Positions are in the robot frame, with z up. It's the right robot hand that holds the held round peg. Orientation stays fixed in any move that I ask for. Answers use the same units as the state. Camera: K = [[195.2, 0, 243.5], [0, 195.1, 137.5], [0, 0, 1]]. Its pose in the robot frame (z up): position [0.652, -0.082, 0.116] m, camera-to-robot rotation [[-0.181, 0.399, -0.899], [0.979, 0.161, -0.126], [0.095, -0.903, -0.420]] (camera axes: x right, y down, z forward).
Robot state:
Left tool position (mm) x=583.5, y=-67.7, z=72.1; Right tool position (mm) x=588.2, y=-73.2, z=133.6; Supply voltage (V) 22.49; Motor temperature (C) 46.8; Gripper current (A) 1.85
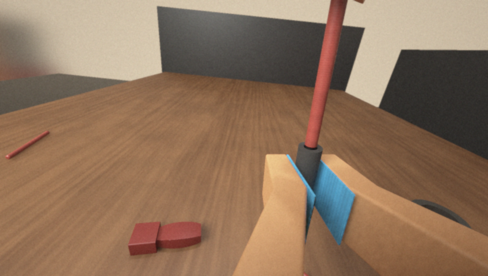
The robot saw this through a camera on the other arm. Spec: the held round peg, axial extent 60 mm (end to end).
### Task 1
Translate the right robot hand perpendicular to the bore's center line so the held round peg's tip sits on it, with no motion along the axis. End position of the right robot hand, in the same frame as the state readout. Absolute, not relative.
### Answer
x=588.2, y=-73.2, z=133.6
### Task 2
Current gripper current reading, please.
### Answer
1.85 A
